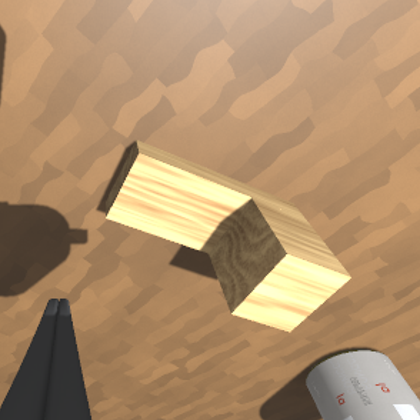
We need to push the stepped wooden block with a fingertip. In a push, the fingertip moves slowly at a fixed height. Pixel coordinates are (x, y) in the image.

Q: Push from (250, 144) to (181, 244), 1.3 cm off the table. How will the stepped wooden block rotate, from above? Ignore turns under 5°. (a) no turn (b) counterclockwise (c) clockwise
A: b
